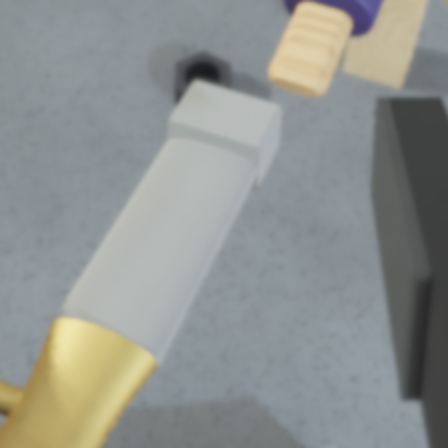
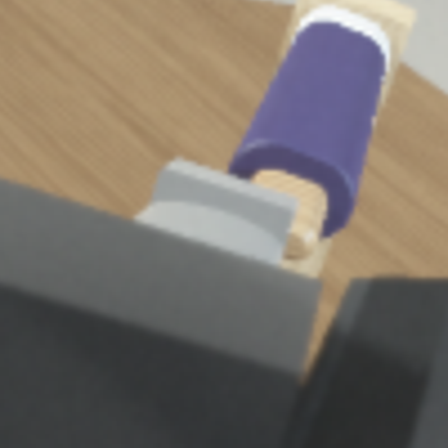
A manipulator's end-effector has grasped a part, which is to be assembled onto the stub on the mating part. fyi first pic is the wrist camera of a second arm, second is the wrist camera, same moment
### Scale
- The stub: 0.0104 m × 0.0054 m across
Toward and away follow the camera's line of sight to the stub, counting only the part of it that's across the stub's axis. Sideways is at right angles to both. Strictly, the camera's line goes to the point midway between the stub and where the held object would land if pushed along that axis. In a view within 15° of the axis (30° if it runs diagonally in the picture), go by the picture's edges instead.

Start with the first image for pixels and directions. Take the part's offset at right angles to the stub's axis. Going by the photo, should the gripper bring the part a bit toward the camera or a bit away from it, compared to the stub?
A bit away from the camera, 3.6 mm.
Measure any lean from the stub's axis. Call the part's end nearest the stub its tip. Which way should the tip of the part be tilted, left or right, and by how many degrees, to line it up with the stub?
Left, 3 degrees
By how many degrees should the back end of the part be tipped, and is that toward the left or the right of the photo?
3°, toward the right.
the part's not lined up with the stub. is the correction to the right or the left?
to the right
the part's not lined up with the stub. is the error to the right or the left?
to the left
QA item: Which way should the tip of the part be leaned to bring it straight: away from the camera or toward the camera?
The tip should be leaned 11° toward the camera.
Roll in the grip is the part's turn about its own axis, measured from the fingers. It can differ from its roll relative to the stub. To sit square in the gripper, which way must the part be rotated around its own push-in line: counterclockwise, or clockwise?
It must be rotated counterclockwise, by 19 degrees.
